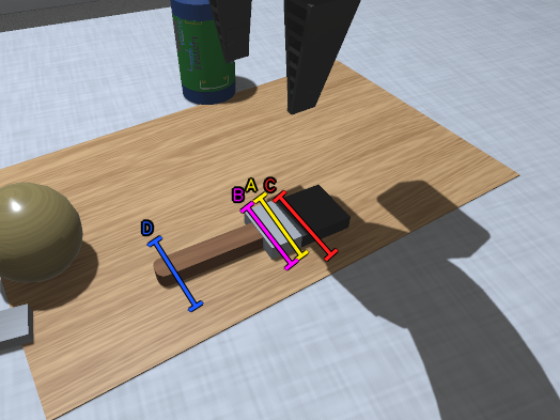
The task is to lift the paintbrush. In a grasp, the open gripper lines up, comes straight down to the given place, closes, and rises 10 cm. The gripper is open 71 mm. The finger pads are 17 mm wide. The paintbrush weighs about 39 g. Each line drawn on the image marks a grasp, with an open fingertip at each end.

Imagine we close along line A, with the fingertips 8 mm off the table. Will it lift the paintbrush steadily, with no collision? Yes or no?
Yes
